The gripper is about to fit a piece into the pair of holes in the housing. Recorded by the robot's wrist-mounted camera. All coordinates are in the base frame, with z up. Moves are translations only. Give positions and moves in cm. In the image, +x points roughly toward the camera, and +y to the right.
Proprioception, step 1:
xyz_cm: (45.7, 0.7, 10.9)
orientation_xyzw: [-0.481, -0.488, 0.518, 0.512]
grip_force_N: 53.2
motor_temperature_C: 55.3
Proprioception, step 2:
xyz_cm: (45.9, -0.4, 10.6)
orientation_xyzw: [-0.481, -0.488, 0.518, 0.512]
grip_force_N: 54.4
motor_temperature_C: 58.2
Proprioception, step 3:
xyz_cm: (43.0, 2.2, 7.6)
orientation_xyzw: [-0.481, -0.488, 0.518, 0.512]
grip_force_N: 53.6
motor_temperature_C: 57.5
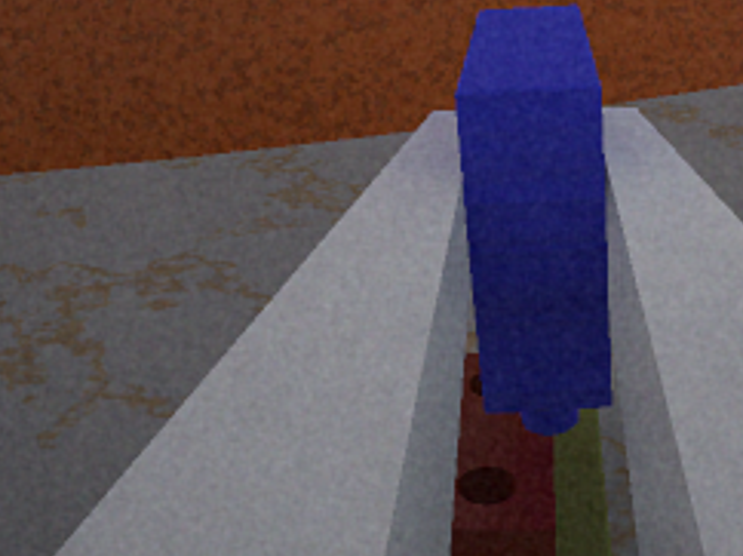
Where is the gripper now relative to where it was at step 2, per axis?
(-2.9, 2.6, -3.0)
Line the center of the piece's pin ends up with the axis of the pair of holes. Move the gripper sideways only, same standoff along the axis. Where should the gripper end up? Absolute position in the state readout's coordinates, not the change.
(43.1, 1.2, 7.6)
